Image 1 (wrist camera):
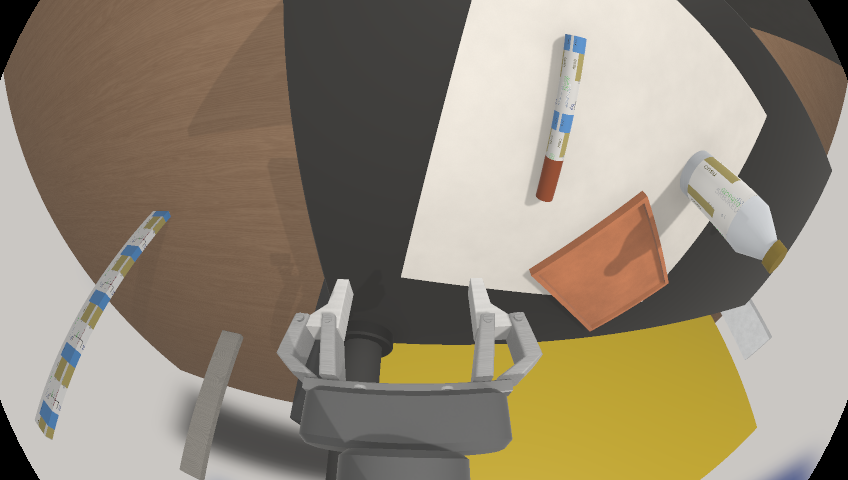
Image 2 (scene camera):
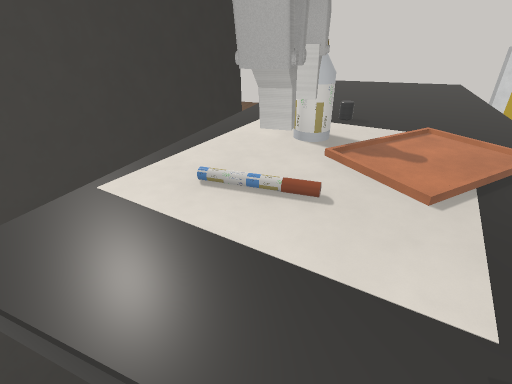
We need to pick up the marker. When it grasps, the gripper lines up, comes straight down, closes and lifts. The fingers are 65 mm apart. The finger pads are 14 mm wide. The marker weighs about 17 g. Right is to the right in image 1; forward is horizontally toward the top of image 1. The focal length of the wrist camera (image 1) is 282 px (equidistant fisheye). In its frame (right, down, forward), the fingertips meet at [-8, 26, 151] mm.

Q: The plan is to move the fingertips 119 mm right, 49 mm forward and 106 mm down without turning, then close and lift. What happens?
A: It's held firmly, and lifts cleanly.
